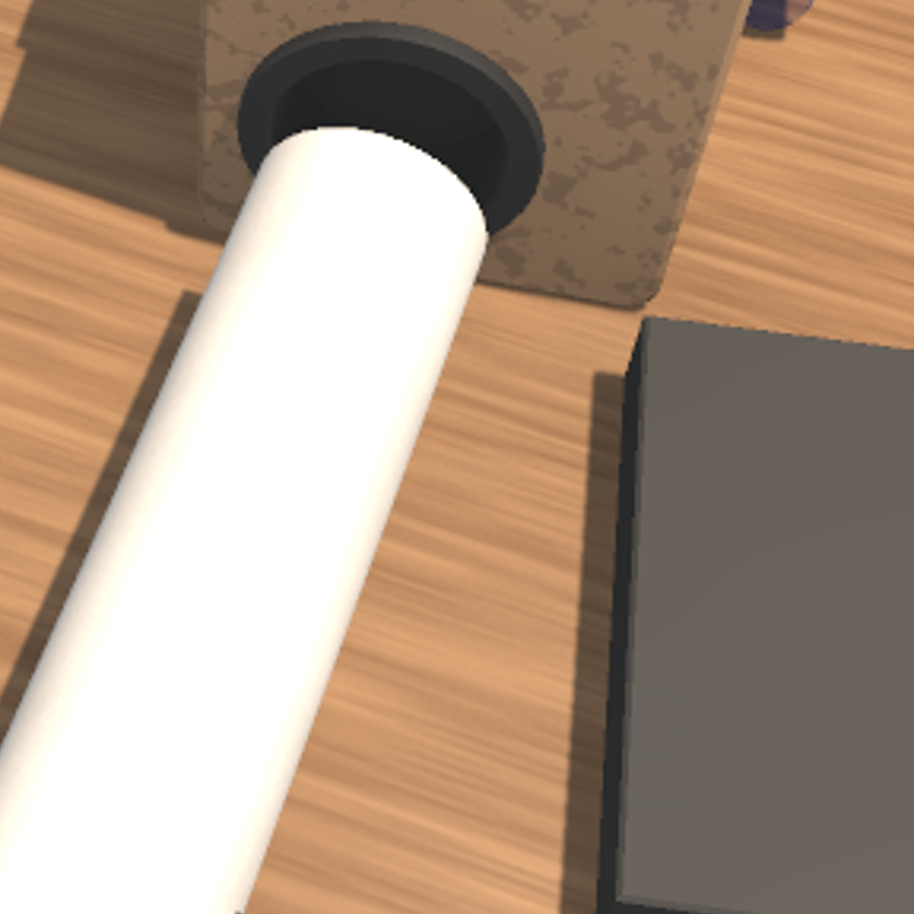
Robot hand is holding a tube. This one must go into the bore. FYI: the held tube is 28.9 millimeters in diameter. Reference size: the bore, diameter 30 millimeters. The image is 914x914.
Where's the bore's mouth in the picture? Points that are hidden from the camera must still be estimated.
[387, 151]
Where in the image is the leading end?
[370, 215]
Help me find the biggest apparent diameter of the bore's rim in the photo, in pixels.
243
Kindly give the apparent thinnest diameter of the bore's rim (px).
169
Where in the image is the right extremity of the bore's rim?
[506, 179]
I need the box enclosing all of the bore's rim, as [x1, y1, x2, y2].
[268, 60, 509, 233]
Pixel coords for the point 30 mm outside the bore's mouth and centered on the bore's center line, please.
[342, 340]
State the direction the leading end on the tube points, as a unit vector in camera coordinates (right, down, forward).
[0.33, -0.81, 0.49]
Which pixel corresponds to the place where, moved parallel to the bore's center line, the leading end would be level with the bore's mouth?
[385, 151]
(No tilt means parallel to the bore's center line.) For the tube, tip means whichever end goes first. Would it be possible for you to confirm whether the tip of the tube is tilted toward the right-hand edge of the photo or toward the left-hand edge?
It is tilted toward the right-hand edge.
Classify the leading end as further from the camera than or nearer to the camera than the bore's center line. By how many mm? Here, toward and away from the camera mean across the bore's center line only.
0.1 mm further
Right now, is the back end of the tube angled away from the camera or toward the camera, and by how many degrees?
Away from the camera, 2 degrees
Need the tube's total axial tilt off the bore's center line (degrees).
7
